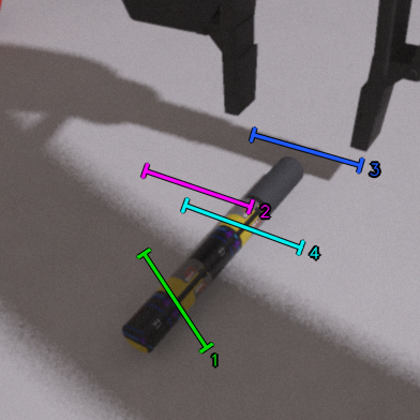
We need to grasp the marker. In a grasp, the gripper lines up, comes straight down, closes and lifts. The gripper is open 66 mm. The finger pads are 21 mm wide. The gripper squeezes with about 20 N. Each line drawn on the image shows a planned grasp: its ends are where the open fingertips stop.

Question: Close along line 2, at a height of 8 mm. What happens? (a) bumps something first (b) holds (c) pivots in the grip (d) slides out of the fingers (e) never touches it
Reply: a
